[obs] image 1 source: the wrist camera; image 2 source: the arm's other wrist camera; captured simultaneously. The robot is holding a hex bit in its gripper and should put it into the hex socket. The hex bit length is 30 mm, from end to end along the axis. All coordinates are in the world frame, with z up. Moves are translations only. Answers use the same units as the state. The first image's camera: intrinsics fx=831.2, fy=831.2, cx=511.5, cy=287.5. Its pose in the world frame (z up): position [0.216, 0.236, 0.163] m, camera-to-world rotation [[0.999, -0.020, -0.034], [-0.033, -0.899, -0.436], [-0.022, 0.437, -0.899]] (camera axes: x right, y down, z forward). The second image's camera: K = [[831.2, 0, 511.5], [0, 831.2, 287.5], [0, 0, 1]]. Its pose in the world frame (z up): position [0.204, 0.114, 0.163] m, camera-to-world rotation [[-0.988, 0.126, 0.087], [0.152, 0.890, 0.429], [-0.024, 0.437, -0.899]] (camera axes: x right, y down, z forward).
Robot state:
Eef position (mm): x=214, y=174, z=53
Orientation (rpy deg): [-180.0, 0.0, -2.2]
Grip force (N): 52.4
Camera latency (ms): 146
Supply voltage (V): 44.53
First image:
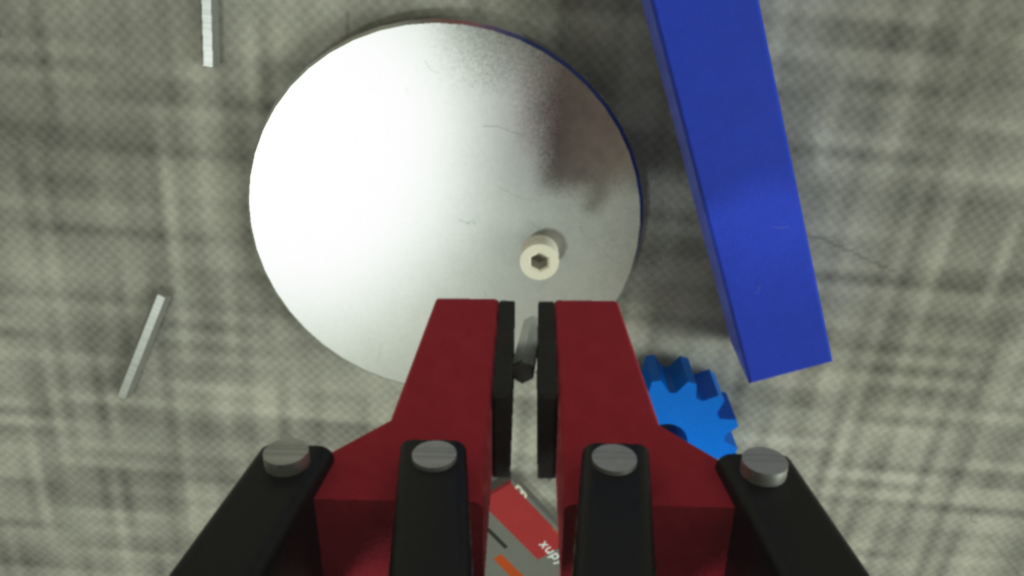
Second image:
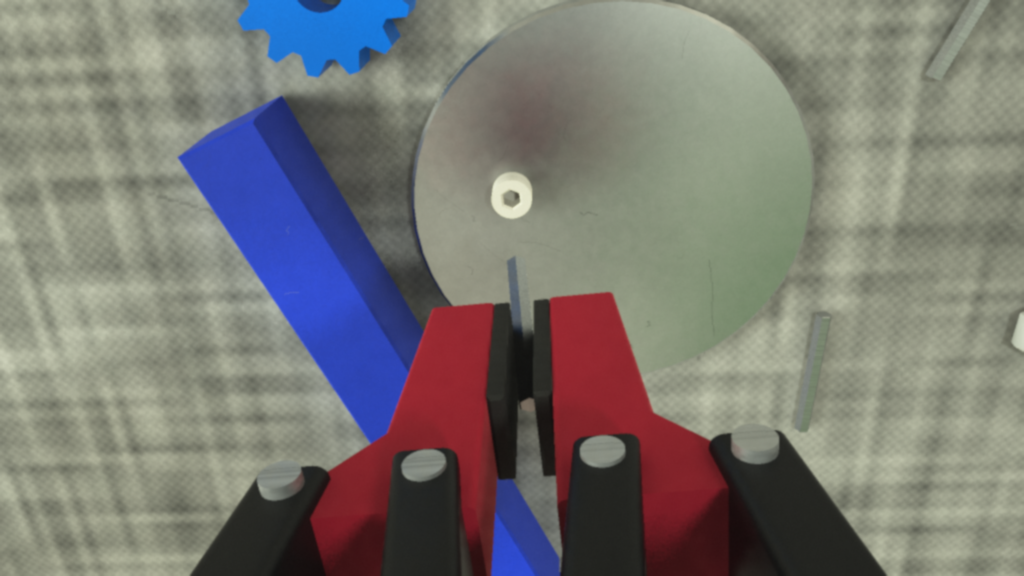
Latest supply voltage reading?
44.53 V
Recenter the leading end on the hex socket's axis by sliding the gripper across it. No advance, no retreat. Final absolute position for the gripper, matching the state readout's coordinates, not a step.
x=215, y=173, z=53
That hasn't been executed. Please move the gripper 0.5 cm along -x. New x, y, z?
x=209, y=174, z=53
